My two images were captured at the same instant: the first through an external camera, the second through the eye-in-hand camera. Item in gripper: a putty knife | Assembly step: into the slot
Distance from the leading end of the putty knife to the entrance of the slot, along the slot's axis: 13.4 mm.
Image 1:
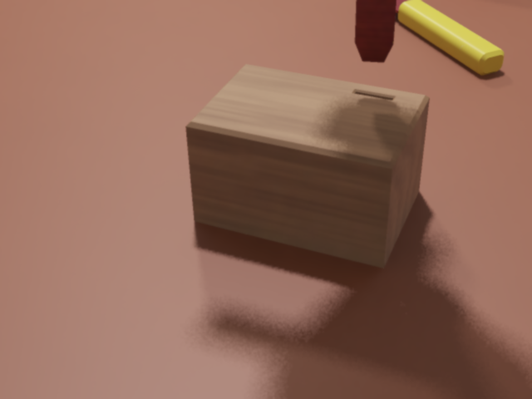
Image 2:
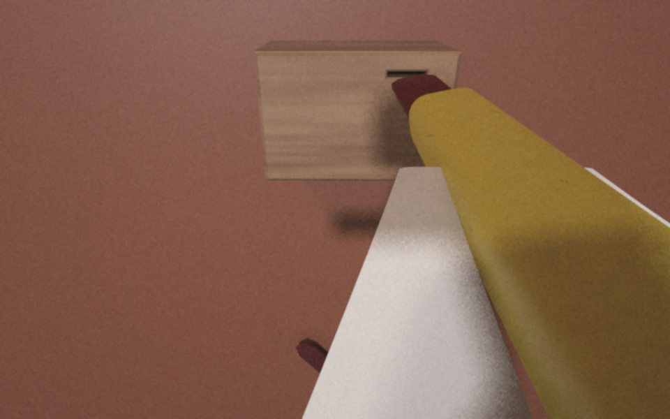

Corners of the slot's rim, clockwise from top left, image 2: x=387, y=71, x=427, y=71, x=426, y=77, x=387, y=77
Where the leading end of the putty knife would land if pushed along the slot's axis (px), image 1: x=371, y=92
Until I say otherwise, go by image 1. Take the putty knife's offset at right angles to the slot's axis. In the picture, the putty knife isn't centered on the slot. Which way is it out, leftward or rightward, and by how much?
Leftward, 1 mm
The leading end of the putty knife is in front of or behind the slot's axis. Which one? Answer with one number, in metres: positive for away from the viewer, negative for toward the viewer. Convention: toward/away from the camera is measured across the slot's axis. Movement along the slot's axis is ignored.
0.001
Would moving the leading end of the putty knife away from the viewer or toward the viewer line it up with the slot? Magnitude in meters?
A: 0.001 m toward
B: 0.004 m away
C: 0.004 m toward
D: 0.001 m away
A
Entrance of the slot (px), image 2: x=407, y=74
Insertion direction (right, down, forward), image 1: [0.02, 0.81, 0.59]
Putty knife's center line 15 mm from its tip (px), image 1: x=375, y=25
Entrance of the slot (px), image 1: x=373, y=94
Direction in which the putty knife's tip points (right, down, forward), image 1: [0.03, 0.81, 0.58]
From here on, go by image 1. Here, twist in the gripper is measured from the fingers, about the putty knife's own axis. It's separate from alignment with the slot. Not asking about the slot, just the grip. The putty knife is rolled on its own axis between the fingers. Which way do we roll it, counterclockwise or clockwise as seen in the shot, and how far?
Clockwise, 11.5°
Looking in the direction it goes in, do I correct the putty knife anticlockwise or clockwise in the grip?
clockwise
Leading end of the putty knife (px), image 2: x=409, y=77
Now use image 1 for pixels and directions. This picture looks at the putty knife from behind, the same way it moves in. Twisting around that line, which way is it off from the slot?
Counterclockwise.
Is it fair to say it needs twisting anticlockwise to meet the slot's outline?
No
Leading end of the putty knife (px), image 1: x=373, y=61
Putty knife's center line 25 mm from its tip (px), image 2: x=422, y=92
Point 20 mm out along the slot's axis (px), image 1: x=376, y=47
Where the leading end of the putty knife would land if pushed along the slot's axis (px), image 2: x=404, y=71
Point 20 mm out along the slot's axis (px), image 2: x=416, y=84
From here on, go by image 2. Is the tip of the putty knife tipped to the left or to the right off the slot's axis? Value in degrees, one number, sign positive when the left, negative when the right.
-0.8
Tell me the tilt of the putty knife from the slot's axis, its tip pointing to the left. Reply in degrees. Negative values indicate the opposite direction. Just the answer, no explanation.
-0.8
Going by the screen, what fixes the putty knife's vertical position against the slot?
Bring it lower
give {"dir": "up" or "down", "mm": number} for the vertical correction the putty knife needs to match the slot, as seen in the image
{"dir": "down", "mm": 1}
